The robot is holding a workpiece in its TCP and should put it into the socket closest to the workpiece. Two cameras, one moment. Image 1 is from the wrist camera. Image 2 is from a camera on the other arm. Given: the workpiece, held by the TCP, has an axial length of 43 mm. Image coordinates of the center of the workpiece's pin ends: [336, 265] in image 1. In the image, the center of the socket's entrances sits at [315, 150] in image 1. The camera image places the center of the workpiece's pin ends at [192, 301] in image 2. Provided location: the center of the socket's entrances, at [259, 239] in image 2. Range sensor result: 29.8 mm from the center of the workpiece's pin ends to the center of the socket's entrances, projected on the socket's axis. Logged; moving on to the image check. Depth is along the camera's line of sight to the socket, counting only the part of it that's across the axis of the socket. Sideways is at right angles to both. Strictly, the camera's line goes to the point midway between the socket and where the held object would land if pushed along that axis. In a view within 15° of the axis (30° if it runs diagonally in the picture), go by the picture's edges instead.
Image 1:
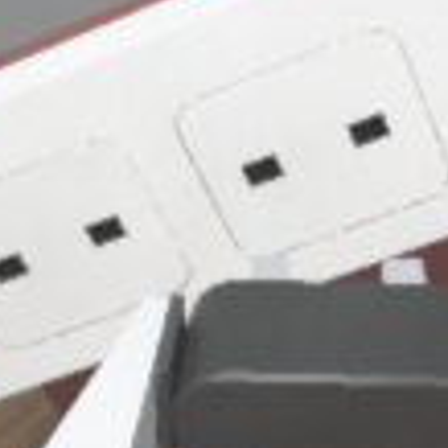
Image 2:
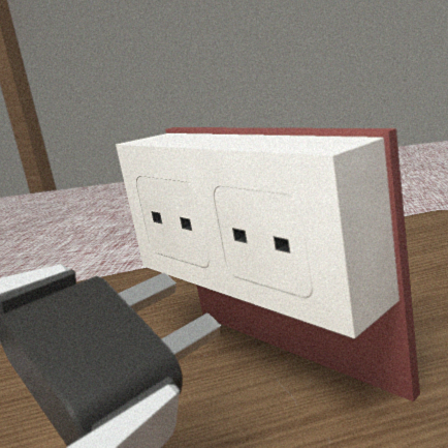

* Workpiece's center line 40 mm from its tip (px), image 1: [341, 414]
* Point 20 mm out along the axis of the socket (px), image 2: [212, 262]
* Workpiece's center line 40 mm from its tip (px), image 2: [51, 376]
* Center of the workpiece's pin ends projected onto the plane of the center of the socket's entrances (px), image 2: [264, 263]
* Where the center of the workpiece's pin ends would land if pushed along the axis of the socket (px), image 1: [334, 189]

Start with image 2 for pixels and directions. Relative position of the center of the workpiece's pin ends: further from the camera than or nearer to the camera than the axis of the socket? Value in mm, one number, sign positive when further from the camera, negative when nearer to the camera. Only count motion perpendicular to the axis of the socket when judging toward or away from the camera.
4

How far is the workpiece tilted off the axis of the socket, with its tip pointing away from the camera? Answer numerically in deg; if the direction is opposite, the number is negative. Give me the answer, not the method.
0

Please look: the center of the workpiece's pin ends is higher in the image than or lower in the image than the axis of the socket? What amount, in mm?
Lower, 8 mm

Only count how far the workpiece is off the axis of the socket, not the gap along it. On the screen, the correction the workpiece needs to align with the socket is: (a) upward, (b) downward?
(a) upward

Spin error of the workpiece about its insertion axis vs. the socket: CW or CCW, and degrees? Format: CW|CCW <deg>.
CW 25

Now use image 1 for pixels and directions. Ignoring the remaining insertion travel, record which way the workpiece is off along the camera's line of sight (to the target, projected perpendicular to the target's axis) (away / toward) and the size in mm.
Away, 8 mm
